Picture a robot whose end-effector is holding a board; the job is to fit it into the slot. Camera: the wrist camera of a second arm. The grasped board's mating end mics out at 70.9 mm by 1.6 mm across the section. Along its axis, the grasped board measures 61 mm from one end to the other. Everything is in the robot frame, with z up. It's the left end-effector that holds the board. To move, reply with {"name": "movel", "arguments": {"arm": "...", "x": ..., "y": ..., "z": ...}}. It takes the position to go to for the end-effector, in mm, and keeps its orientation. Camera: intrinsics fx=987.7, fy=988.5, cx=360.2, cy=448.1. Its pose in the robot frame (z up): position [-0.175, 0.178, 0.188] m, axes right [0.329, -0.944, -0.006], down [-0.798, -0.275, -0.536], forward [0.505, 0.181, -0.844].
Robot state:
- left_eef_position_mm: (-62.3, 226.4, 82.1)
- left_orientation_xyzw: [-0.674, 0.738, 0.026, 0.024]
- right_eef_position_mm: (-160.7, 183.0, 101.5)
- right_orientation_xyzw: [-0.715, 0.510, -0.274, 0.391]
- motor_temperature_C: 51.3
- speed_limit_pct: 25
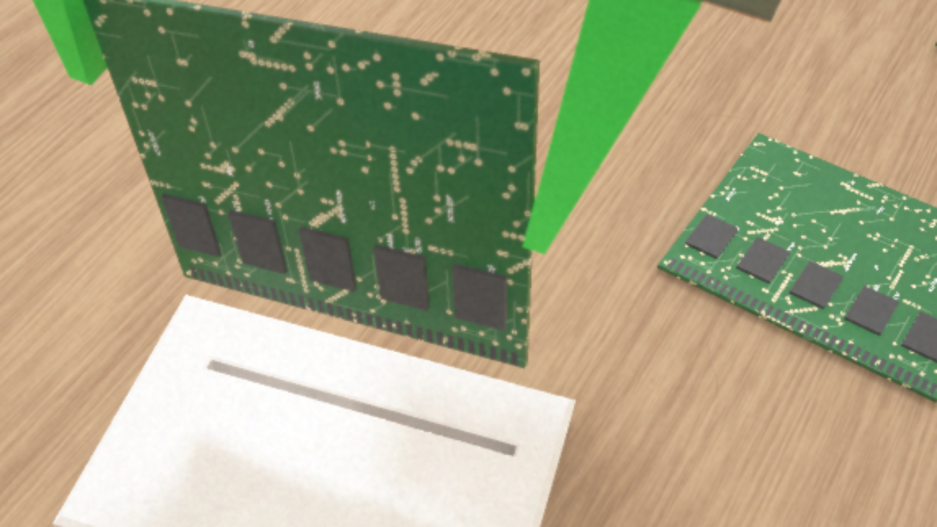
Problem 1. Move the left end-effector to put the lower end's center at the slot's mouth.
{"name": "movel", "arguments": {"arm": "left", "x": -56.9, "y": 226.4, "z": 46.3}}
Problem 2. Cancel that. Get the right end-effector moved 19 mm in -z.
{"name": "movel", "arguments": {"arm": "right", "x": -160.7, "y": 183.0, "z": 82.5}}
